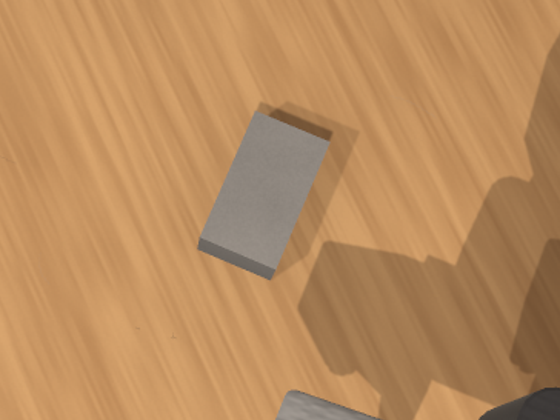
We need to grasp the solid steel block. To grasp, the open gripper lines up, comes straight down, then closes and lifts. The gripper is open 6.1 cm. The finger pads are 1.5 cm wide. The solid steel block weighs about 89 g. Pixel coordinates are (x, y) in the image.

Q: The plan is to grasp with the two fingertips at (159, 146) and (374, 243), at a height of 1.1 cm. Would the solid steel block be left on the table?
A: No
